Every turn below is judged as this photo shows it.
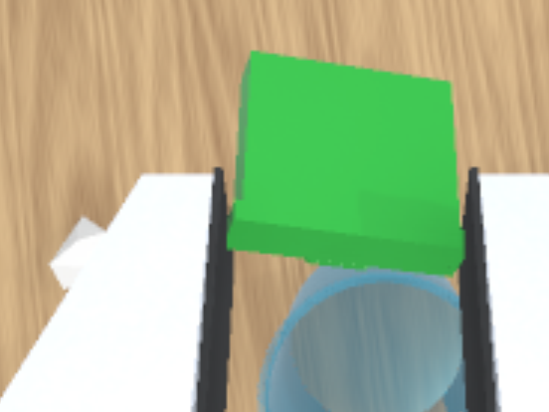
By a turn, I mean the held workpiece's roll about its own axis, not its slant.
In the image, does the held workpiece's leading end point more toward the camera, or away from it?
away
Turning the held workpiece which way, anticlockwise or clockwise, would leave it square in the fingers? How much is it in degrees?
14.8 degrees anticlockwise
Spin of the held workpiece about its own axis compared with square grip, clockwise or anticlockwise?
clockwise
